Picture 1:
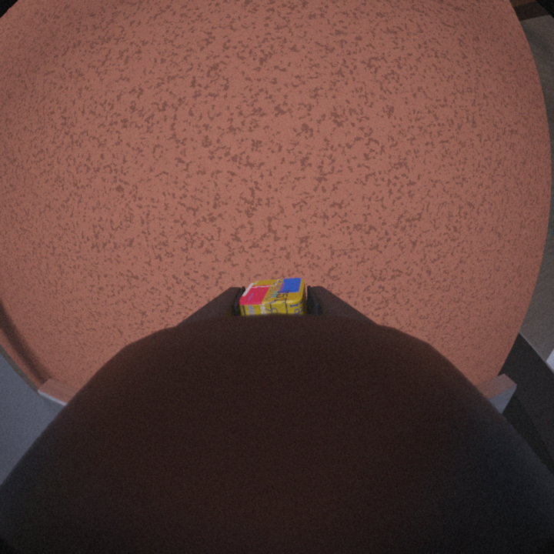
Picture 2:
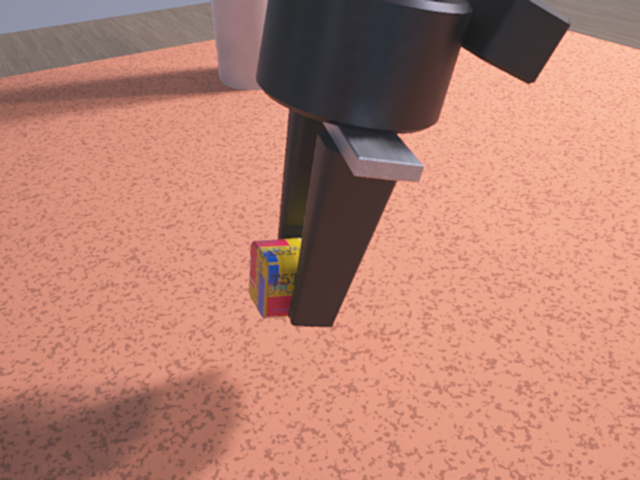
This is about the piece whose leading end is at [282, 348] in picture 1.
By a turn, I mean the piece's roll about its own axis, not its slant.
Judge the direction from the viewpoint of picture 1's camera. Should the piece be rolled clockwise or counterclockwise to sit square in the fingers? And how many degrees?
counterclockwise, 10°
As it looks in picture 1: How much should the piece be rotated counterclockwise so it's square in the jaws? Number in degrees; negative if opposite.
10
